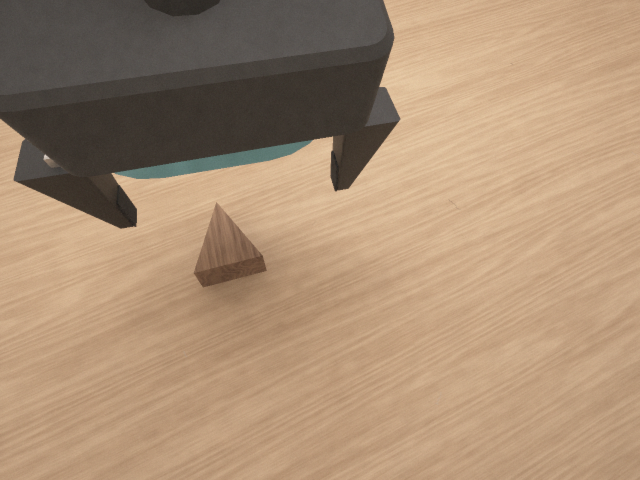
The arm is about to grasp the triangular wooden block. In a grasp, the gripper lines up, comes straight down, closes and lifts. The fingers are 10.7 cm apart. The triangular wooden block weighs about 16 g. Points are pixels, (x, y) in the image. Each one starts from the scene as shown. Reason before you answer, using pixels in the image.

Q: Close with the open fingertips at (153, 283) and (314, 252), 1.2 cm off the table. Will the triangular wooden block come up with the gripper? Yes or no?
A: Way in: clear.
The fingers overlap it by 1.1 cm from their tips.
Width at the pads: 4.3 cm
Once gripped, the pads press on it head-on.
Weight: about 16 g
Center of mass: (227, 250), 1.5 cm horizontally from the middle of where it's gripped
The pads can hold that.
Answer: Yes

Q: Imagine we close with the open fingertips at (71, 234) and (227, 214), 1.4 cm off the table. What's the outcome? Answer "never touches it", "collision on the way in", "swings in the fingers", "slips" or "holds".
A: Way in: a finger hits the triangular wooden block at (225, 213).
Answer: collision on the way in
